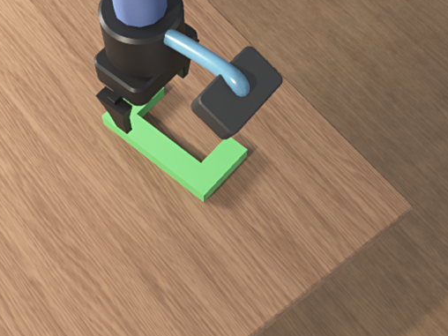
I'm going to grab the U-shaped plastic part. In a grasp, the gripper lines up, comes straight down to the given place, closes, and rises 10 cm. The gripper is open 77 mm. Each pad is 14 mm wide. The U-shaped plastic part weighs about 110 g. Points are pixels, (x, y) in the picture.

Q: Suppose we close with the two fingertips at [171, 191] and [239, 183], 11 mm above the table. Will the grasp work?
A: No.
